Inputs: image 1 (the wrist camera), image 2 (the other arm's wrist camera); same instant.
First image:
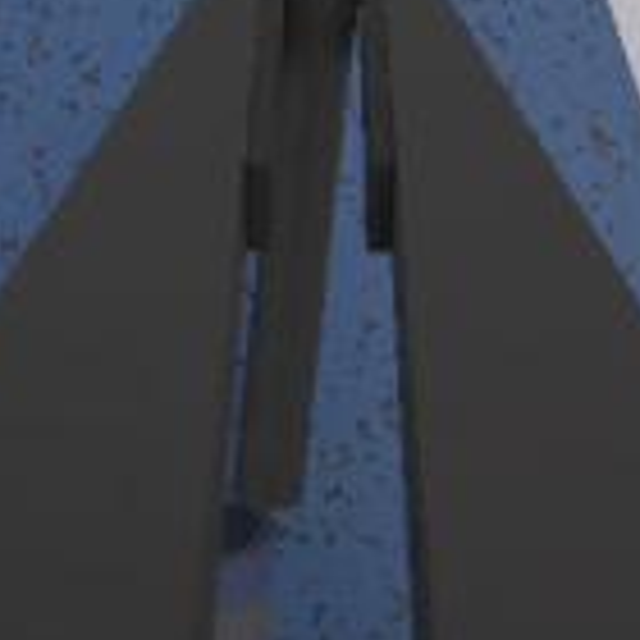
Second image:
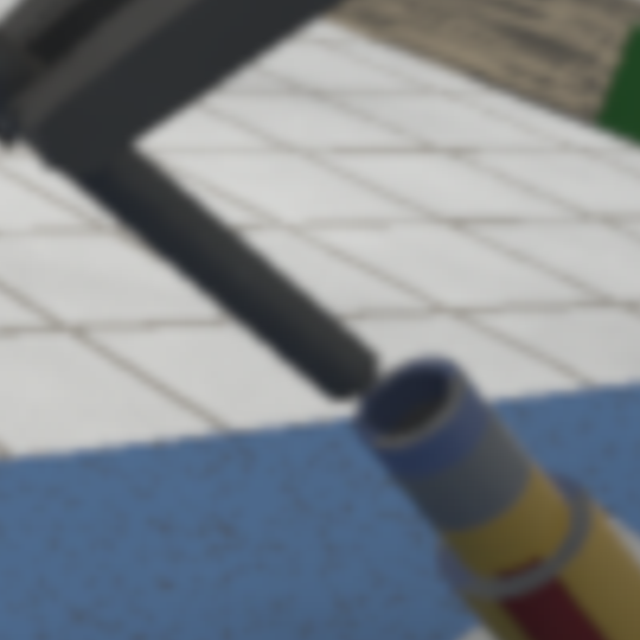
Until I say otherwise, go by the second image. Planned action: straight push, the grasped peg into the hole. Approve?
No. Tilt the grasped peg's back end 9° right and 4° to the near side, pivoting on its tip. Move the grasped peg 2 mm right and 4 mm to the near side. Then slide it straight in.
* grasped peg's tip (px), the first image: (266,492)
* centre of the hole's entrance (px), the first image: (212,528)
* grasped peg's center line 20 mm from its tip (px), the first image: (293,254)
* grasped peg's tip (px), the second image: (353,376)
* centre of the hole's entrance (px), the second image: (408,401)
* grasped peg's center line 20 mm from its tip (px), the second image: (200,246)
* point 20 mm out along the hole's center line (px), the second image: (291,252)
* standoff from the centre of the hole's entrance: 2 mm
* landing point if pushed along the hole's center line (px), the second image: (367,394)
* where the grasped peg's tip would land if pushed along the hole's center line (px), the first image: (266,519)
